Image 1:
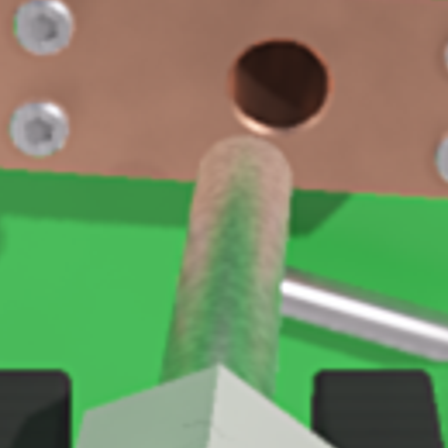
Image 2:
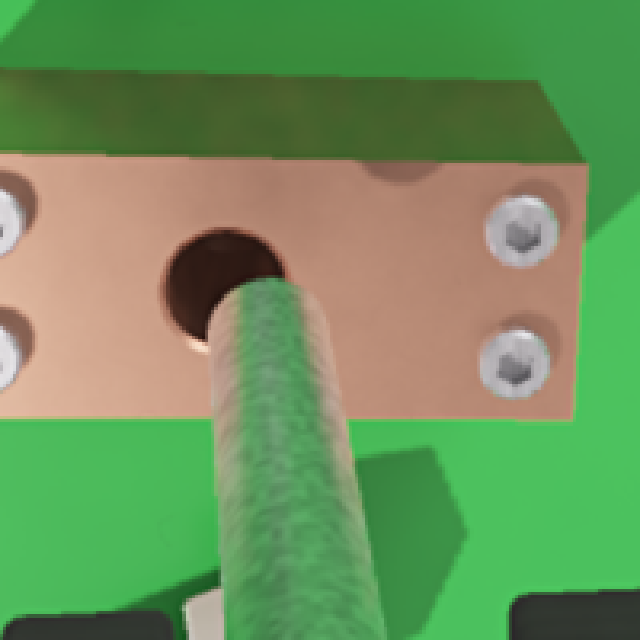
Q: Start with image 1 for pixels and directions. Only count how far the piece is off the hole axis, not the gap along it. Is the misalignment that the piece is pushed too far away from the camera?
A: Yes
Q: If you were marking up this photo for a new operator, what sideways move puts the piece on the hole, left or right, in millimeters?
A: Right, 4 mm
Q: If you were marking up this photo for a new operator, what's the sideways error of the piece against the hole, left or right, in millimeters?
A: Left, 4 mm
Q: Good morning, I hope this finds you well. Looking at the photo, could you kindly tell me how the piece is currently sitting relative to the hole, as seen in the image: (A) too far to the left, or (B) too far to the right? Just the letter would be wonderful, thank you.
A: A
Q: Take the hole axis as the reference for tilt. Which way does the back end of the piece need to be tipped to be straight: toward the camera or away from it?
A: The back end needs to be tipped away from the camera.
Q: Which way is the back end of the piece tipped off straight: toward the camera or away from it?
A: The back end is tipped toward the camera.
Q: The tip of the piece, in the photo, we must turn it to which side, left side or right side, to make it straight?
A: left
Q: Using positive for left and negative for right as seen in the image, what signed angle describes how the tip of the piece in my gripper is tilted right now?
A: -3°
